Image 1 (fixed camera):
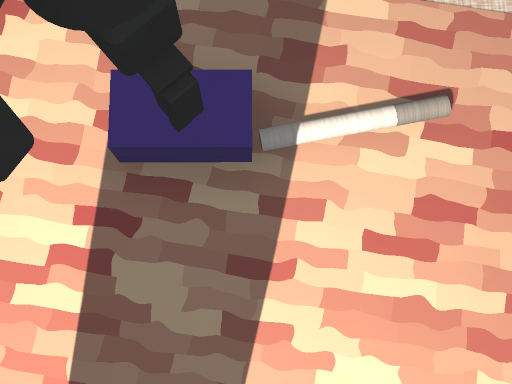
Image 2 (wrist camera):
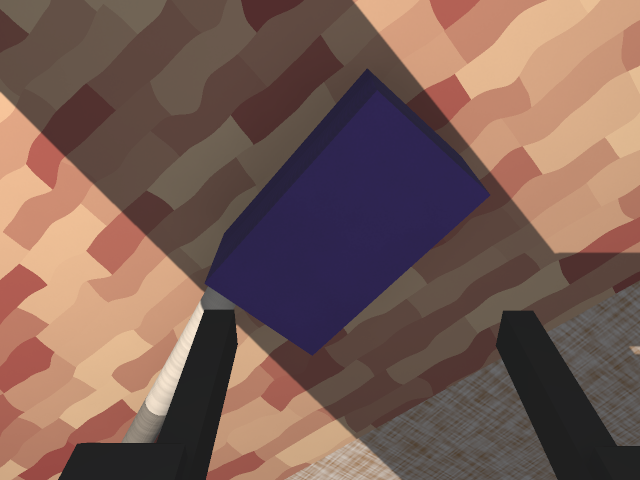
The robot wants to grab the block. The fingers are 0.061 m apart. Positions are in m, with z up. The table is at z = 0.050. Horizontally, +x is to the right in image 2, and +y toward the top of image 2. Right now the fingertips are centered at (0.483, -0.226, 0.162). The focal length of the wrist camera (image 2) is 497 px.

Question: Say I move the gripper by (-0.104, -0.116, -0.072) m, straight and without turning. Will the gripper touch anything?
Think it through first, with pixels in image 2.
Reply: Path of the gripper's tip: (366, 323) to (124, 425)
Height above the table: 0.112 m to 0.039 m
Nothing is in the way.
Answer: No.

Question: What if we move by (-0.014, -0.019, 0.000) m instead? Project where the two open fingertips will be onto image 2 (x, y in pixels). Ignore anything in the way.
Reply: (186, 381) and (428, 382)

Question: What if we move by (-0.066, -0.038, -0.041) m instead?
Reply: (74, 337) and (250, 338)

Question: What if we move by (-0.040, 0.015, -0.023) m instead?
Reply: (93, 220) and (325, 221)
